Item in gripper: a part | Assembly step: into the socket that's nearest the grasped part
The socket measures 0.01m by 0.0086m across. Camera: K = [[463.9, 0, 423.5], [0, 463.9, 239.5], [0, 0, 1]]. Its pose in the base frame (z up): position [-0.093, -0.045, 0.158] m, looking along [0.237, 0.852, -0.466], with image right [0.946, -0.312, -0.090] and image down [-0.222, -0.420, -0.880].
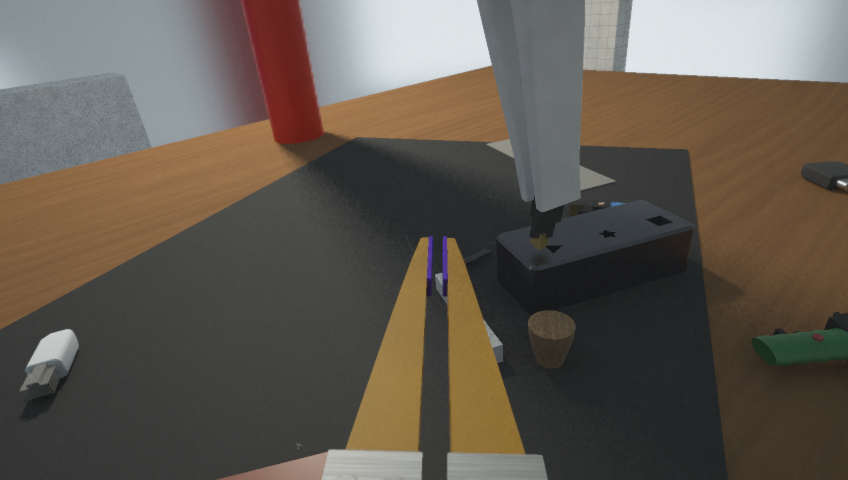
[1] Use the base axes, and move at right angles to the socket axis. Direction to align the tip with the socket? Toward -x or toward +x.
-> +x
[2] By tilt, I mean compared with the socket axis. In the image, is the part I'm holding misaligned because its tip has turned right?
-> No
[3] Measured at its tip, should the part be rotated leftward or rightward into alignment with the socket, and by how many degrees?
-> Rightward, 9°
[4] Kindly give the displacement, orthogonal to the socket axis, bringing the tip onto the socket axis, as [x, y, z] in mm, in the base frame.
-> [9.1, 0.2, 0.0]
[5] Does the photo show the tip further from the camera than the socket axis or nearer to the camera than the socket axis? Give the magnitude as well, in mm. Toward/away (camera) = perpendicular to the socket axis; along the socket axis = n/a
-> Nearer, 5.0 mm
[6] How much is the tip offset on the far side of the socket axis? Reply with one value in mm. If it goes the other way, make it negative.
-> -5.0
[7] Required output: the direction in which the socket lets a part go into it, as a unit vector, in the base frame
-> [0.00, 0.00, -1.00]
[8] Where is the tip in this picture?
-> [538, 246]
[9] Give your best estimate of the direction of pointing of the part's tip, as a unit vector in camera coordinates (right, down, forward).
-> [-0.08, 0.89, 0.45]
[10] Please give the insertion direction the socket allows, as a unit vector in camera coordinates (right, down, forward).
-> [0.09, 0.88, 0.47]
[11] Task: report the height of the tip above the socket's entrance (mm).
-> 3.6 mm
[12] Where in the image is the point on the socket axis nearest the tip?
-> [553, 242]
